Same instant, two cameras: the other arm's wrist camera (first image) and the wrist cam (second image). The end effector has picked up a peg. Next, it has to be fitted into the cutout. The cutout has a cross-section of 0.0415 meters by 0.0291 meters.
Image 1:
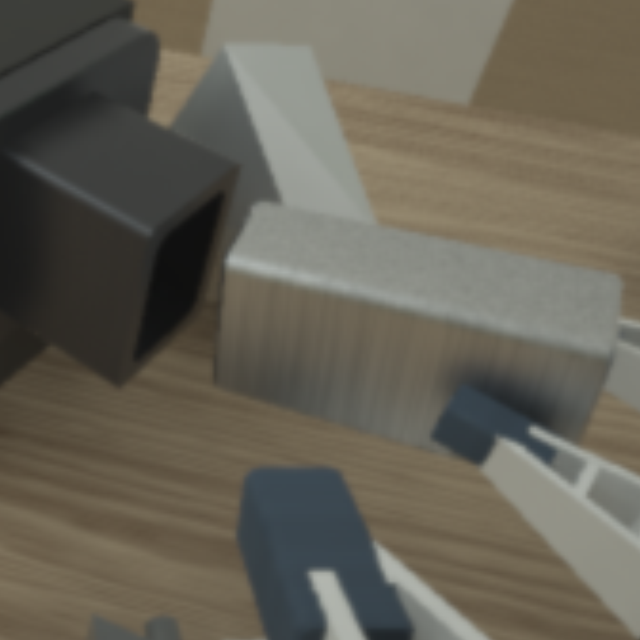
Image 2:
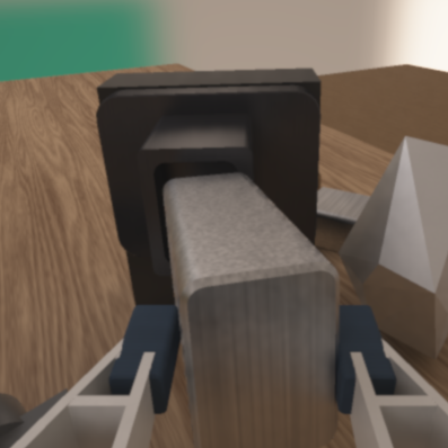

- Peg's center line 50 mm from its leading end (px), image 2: [239, 305]
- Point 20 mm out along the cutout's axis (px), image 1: [249, 319]
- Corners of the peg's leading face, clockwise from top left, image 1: [256, 199], [244, 325], [211, 388], [221, 259]
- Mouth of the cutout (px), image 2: [199, 215]
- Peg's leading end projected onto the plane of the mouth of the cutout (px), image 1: [189, 269]
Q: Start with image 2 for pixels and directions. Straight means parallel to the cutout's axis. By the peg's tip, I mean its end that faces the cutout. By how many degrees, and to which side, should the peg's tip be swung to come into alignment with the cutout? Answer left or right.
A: 10.3 degrees, right
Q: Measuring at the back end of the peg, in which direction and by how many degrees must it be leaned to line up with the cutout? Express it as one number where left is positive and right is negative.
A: +10.3°
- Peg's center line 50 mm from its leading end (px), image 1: [458, 351]
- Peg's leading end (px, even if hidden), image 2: [210, 234]
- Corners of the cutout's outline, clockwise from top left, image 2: [151, 162], [237, 160], [242, 263], [165, 265]
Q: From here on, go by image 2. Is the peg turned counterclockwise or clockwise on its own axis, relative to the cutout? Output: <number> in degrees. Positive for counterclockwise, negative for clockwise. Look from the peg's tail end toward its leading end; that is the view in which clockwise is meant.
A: 0.0
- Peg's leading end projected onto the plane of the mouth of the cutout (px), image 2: [213, 216]
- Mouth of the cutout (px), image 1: [178, 278]
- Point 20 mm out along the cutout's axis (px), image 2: [193, 244]
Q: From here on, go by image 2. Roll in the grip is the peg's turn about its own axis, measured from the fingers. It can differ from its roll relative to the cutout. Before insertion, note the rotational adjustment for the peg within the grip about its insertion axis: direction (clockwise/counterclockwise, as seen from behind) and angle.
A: Clockwise, 2.7°
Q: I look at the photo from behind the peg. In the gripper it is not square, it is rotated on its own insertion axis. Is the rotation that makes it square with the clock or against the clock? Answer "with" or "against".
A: with
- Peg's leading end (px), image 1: [234, 295]
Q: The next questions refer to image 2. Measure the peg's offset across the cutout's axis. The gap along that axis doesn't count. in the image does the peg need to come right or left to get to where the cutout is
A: left
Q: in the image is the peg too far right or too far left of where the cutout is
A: too far right
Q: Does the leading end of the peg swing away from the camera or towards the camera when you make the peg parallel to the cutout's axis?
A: Towards
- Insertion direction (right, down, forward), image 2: [0.00, -0.45, 0.89]
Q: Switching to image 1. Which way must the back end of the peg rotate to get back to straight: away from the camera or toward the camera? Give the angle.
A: Toward the camera, 3.4°
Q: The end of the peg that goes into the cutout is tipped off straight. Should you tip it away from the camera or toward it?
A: away
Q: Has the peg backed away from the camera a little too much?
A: Yes
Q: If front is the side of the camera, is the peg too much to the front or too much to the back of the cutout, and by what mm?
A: Too much to the back, 4.0 mm.
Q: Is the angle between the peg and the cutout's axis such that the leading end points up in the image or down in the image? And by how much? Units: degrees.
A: Down, 15.5 degrees
